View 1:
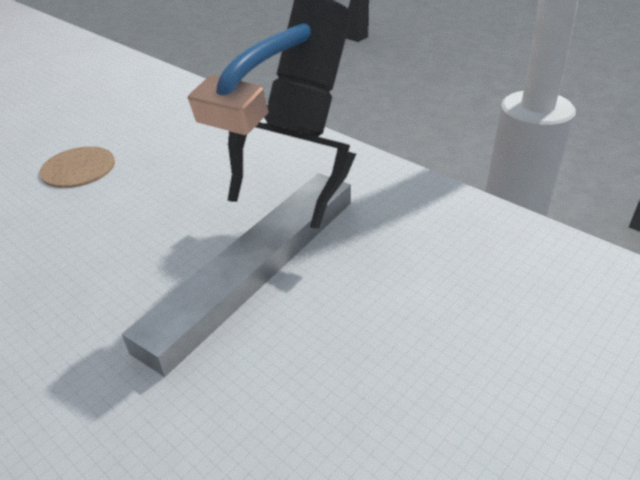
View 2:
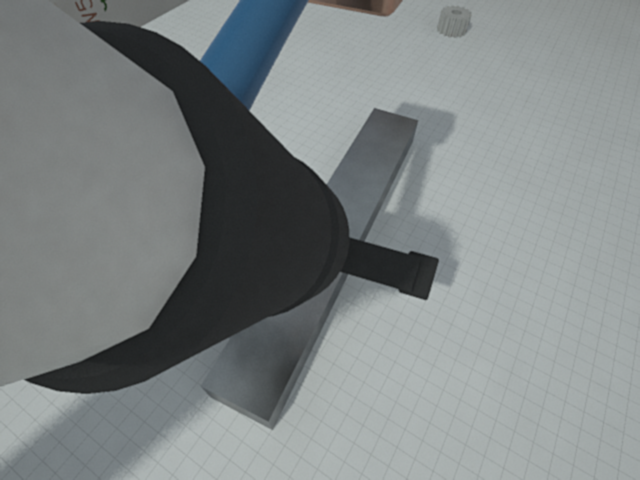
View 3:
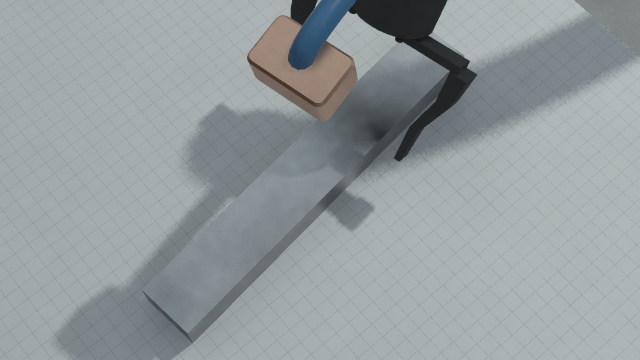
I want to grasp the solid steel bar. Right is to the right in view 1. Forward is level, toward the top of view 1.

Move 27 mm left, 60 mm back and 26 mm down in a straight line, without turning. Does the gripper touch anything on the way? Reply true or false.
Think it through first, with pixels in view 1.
Path of the gripper's tip: (271, 214) to (239, 279)
Height above the table: 42 mm to 16 mm
Nothing is in the way.
Answer: false
